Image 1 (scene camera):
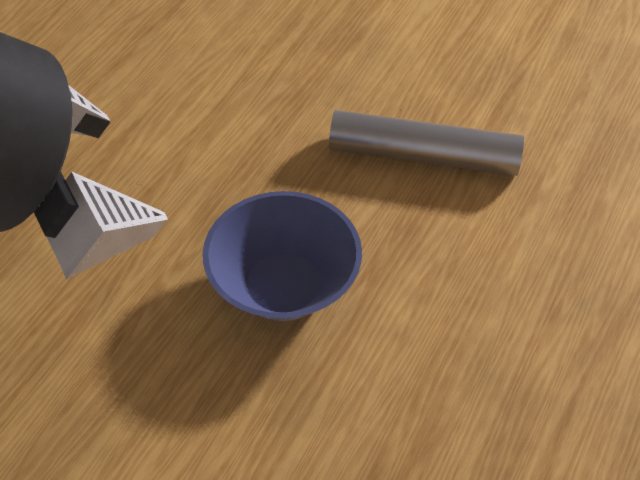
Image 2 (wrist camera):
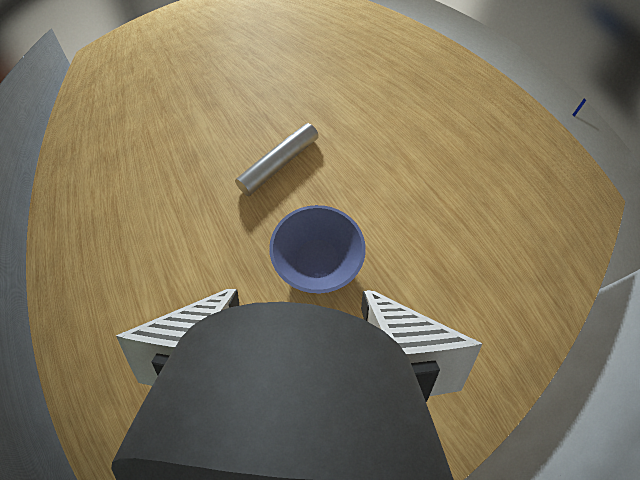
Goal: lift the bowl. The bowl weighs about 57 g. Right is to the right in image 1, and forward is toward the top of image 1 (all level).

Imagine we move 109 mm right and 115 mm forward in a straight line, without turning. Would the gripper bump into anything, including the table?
No
